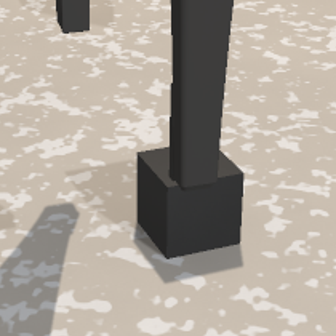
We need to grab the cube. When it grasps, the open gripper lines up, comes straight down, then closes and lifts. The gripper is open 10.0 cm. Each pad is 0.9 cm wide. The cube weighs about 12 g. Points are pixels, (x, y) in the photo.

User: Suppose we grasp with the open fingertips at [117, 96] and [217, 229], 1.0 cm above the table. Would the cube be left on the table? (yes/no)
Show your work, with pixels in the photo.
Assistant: Way in: clear.
The fingers overlap it by 1.4 cm from their tips.
Width at the pads: 2.3 cm
Once gripped, the pads press on it head-on.
Weight: about 12 g
Center of mass: [188, 197], 0.3 cm horizontally from the middle of where it's gripped
The pads can hold that.
Answer: no
